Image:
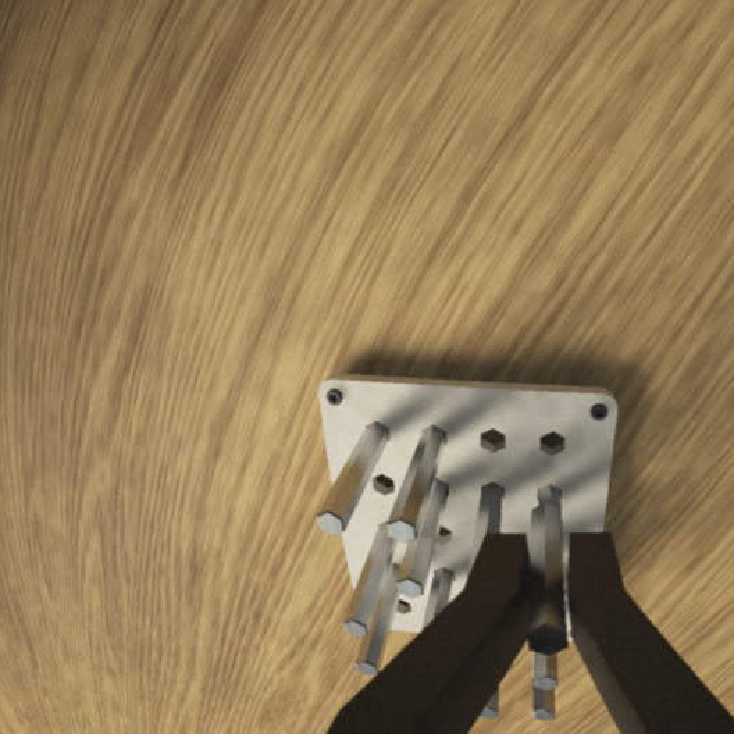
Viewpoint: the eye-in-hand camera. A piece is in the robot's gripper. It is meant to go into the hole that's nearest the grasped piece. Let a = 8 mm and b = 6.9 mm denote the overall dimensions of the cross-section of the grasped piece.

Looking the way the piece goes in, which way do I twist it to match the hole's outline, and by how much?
Clockwise, 7°

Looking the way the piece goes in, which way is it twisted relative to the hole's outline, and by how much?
Counterclockwise, 7°

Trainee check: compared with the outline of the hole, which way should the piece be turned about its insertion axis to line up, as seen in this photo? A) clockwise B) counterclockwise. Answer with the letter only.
A

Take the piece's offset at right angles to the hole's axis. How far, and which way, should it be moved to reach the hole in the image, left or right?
2.3 mm right

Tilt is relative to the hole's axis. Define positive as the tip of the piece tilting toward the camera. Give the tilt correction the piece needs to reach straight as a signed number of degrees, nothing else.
13

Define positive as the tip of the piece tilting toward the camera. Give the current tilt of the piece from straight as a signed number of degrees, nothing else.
-13

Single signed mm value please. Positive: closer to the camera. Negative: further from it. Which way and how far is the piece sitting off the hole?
-5.1
